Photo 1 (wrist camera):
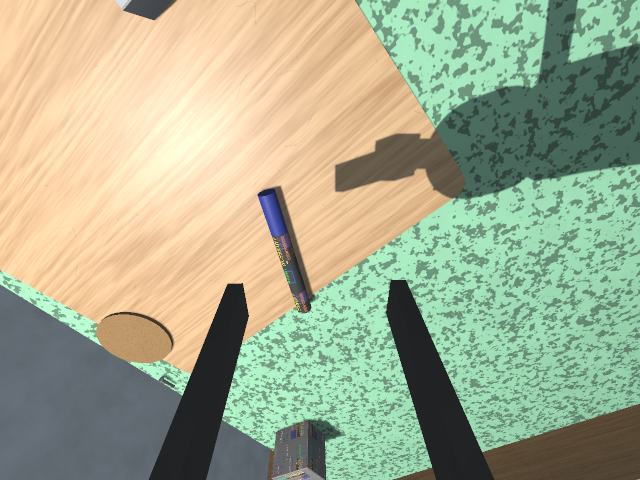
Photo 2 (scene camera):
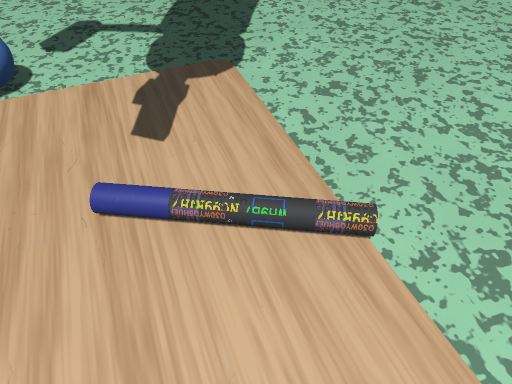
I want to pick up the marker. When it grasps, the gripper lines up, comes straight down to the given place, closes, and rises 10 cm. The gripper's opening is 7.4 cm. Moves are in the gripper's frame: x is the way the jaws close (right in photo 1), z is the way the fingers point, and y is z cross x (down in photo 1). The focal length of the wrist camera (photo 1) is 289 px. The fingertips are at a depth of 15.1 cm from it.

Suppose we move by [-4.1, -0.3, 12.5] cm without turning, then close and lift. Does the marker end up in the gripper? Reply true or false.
true

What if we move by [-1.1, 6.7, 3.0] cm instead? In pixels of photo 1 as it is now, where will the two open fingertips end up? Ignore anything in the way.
[252, 340] and [354, 338]

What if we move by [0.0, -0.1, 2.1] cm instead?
[253, 272] and [380, 270]

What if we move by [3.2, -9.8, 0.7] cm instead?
[301, 84] and [499, 82]

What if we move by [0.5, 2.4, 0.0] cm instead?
[260, 331] and [391, 328]

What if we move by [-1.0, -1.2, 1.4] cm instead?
[229, 264] and [366, 261]

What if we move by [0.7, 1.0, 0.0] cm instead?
[261, 313] and [398, 310]

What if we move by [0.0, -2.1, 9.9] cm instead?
[267, 192] and [362, 190]
